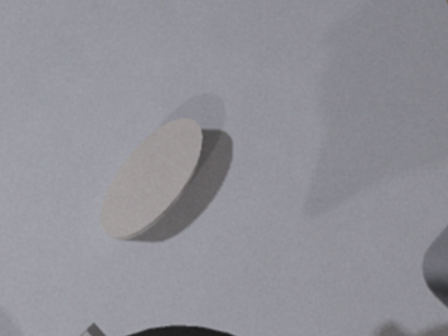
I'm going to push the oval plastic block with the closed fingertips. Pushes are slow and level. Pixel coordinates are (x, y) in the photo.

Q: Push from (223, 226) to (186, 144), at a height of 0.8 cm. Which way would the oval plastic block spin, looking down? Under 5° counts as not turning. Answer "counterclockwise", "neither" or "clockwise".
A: counterclockwise
